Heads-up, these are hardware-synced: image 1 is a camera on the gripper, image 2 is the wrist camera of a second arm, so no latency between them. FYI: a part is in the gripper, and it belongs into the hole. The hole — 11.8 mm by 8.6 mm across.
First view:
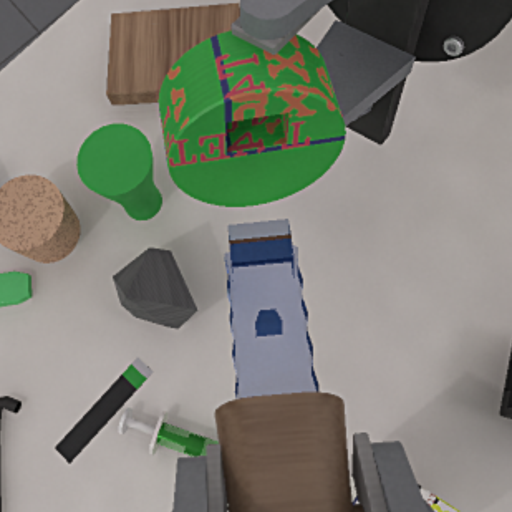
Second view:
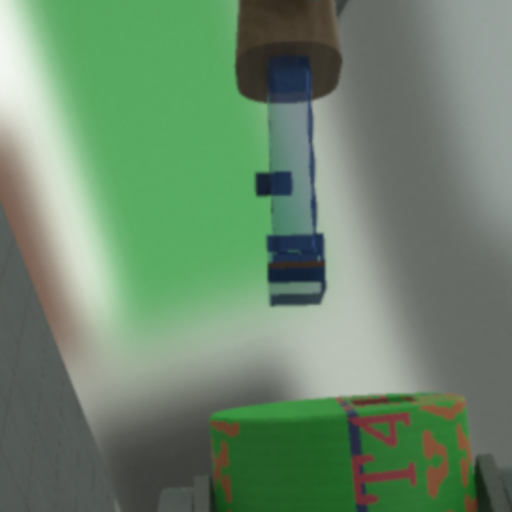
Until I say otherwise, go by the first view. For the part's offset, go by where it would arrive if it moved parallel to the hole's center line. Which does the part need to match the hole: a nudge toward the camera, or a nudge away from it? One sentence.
It needs a nudge toward the camera.

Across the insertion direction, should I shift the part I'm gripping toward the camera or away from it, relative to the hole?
I should shift it toward the camera.

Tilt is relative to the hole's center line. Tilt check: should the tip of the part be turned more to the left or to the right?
left

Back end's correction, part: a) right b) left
a

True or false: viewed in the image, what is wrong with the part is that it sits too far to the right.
False

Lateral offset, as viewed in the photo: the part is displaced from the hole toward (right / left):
Left

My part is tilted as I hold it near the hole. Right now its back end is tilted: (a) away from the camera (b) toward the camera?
b

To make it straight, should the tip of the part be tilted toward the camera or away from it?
The tip should be tilted 4° toward the camera.

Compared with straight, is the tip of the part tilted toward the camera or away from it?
The tip is tilted 4° away from the camera.
